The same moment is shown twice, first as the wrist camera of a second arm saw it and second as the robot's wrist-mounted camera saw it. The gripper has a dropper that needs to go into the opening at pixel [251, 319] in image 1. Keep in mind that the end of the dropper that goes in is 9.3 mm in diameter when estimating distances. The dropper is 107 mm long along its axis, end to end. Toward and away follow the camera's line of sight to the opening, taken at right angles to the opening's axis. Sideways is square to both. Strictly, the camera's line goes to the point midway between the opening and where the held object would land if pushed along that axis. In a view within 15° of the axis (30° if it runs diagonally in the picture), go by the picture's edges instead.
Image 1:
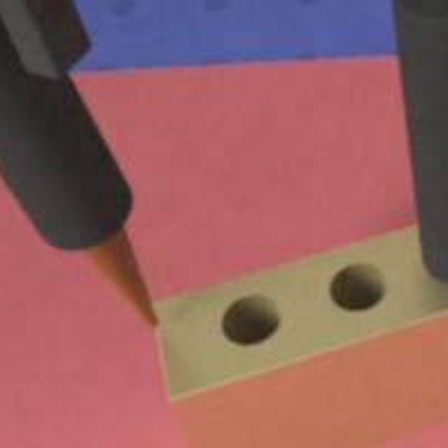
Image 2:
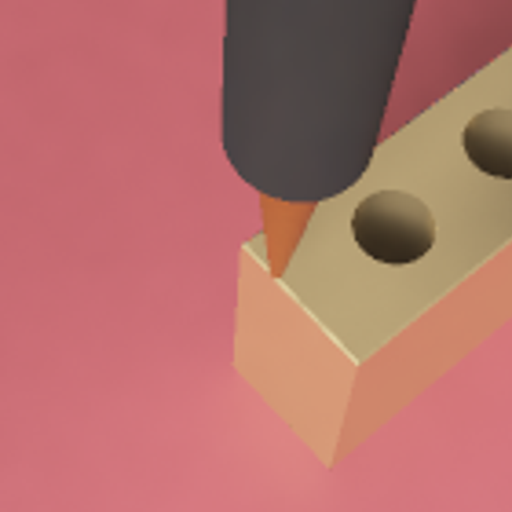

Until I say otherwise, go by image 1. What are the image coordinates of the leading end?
(153, 323)
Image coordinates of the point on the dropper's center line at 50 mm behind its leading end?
(61, 171)
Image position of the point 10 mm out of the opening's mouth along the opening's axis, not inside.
(242, 288)
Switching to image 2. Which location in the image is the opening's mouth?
(394, 226)
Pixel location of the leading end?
(276, 271)
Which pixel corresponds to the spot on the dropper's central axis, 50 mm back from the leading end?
(307, 76)
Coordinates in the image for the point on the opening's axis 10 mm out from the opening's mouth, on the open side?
(404, 187)
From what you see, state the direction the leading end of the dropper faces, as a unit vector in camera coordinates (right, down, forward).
[-0.14, 0.29, 0.95]
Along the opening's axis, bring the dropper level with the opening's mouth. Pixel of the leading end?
(276, 279)
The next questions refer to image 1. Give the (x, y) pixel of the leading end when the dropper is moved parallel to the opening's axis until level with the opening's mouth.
(156, 330)
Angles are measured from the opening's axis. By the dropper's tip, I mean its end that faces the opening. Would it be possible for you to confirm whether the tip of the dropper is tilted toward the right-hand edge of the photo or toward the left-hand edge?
It is tilted toward the right-hand edge.
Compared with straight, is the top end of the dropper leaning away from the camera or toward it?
Toward
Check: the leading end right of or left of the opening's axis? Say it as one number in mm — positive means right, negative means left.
-16.3
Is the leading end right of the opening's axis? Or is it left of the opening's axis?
Left
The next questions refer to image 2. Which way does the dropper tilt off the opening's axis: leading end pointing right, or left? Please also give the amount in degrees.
Left, 1°
